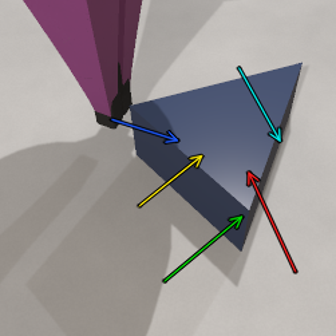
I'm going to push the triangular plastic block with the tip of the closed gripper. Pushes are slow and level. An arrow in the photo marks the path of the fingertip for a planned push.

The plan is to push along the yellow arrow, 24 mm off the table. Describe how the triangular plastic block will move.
It slides along with almost no turn.
